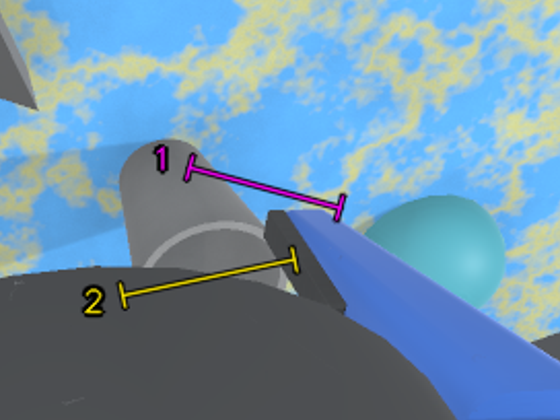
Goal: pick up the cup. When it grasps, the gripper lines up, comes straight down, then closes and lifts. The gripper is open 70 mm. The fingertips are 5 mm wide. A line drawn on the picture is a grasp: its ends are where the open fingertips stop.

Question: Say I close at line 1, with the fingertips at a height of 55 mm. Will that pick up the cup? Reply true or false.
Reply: false
